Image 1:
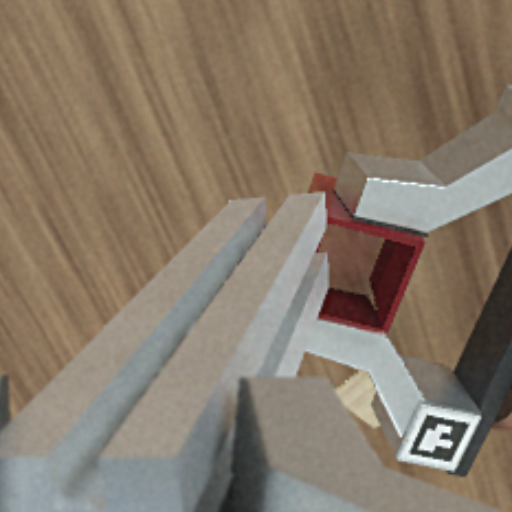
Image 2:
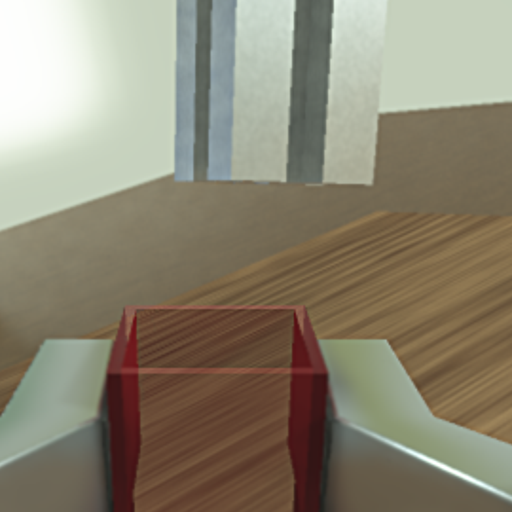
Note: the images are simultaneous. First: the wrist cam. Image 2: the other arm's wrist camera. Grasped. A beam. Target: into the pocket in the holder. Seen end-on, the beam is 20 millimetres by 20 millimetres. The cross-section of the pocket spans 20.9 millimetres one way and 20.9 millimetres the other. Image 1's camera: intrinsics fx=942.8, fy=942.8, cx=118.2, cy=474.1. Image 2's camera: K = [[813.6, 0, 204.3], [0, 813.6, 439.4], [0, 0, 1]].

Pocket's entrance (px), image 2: (216, 335)
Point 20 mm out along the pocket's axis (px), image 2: (217, 161)

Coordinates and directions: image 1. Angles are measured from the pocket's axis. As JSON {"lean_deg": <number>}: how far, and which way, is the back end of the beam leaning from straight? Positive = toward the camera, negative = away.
{"lean_deg": 6}

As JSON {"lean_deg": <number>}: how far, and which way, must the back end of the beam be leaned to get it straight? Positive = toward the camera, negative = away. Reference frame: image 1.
{"lean_deg": -6}
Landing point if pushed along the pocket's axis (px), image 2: (265, 285)

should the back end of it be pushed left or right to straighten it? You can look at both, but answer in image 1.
right

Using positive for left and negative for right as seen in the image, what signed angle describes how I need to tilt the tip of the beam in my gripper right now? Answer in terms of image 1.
8°
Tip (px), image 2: (268, 182)
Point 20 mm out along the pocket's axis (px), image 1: (364, 308)
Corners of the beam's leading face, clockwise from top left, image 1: (230, 200), (325, 191), (328, 285), (238, 290)
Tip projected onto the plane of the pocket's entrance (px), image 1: (278, 224)

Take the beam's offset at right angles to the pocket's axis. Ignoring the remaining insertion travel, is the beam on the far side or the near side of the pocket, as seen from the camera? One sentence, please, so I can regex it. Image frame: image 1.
It is on the near side.

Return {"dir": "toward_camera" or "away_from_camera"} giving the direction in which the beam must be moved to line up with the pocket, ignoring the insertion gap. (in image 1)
{"dir": "away_from_camera"}
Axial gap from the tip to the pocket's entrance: 14.3 mm
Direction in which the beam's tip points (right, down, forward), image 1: [0.29, -0.44, 0.85]

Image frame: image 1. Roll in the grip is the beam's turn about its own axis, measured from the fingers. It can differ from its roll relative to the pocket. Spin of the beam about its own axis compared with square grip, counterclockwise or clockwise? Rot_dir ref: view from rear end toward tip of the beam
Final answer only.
Counterclockwise
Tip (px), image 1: (280, 243)

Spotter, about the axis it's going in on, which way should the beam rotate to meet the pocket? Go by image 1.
Clockwise

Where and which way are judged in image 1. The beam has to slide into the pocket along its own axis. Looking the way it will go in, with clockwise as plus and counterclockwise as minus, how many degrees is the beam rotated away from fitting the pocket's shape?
-22°
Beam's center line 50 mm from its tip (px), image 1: (238, 309)
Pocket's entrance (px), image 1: (356, 277)

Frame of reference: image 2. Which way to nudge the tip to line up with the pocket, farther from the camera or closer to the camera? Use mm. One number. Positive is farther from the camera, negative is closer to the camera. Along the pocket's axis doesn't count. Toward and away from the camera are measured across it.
-21.5

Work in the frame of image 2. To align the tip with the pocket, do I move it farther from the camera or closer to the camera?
Closer
